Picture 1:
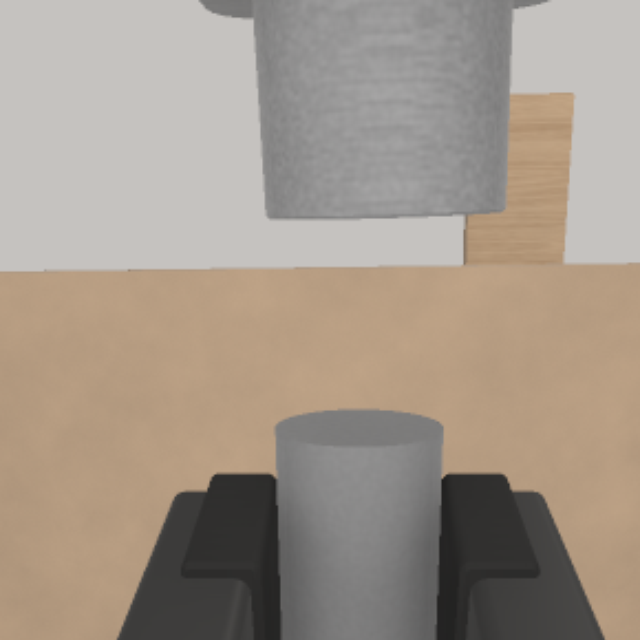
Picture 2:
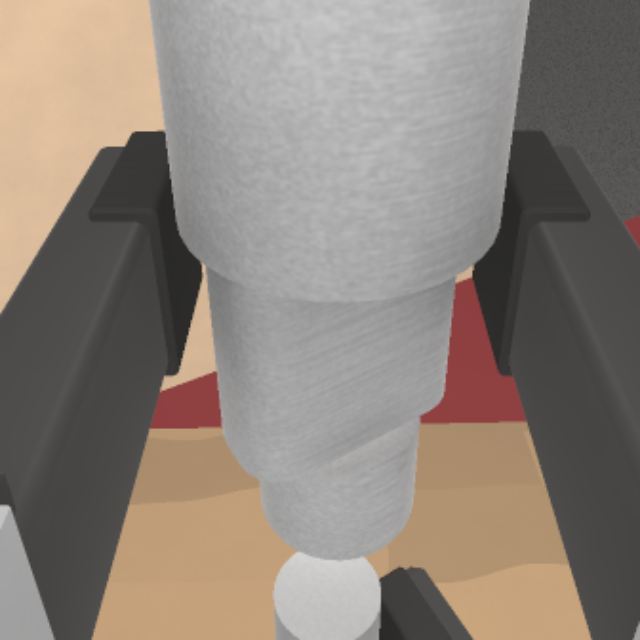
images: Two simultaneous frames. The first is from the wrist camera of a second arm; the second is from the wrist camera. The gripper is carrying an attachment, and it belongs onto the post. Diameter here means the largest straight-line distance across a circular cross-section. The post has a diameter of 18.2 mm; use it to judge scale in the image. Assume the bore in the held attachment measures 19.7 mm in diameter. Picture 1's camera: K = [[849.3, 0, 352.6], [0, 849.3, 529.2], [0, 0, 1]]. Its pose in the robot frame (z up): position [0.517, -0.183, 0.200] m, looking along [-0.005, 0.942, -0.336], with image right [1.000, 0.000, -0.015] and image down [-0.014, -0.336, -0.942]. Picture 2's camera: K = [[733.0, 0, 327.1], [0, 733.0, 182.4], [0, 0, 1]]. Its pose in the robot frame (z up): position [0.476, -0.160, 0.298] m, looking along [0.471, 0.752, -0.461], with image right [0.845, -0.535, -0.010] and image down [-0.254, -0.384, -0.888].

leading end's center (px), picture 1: (385, 215)
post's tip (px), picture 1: (359, 426)
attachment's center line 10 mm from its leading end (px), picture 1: (383, 104)
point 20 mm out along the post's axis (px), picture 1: (359, 230)
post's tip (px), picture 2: (327, 591)
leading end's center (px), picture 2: (337, 490)
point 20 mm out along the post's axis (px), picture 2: (327, 510)
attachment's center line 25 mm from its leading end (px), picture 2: (337, 373)
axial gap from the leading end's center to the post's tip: 21.5 mm
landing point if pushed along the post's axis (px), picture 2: (335, 577)
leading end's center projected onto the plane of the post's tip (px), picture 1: (382, 423)
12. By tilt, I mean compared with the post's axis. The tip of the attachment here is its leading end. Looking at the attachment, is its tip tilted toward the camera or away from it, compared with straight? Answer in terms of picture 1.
away
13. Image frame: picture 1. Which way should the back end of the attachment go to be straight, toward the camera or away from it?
Away from the camera, by 2°.
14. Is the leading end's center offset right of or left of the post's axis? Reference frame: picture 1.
right
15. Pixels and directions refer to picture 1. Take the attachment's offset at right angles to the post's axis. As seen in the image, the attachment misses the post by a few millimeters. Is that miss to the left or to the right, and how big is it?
To the right, 2.6 mm
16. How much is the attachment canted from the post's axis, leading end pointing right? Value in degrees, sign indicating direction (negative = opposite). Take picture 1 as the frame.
2
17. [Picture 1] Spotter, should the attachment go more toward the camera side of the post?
Yes
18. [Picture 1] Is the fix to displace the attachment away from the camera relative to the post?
No
